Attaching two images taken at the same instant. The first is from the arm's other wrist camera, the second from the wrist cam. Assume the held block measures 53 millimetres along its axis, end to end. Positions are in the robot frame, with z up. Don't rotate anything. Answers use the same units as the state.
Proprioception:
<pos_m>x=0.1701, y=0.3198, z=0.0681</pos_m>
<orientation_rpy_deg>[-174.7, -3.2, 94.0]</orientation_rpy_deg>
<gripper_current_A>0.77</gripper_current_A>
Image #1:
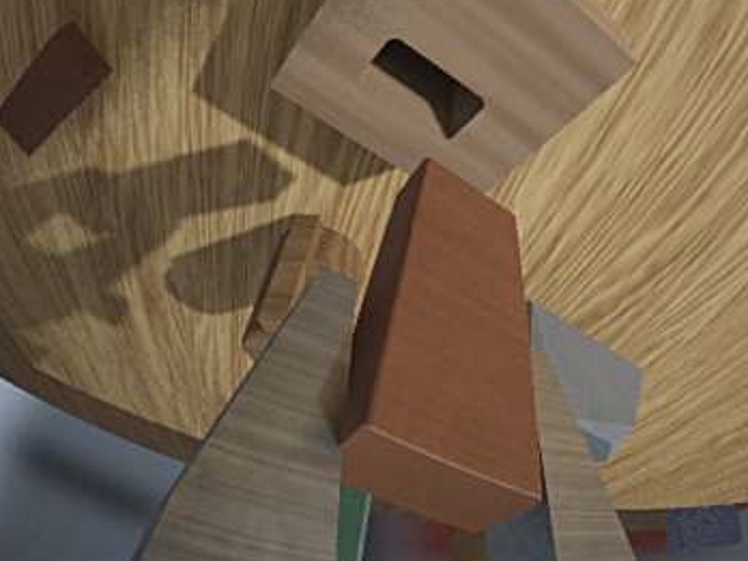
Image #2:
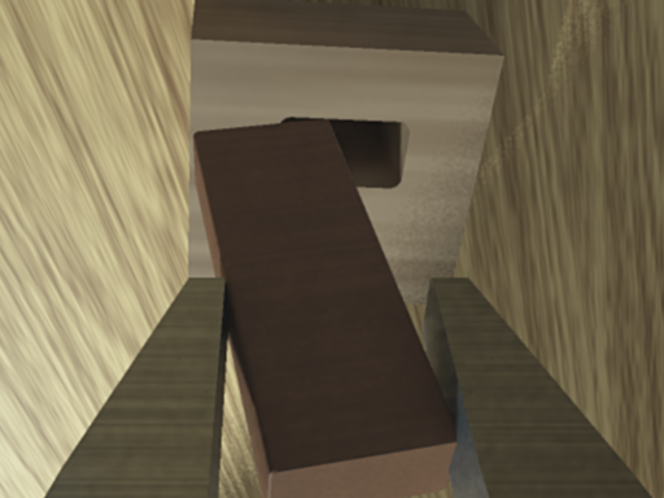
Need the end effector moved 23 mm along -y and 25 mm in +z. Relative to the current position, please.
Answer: x=0.0000, y=-0.0230, z=0.0250

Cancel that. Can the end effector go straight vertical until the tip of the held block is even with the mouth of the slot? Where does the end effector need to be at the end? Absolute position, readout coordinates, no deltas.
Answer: x=0.1701, y=0.3198, z=0.0534
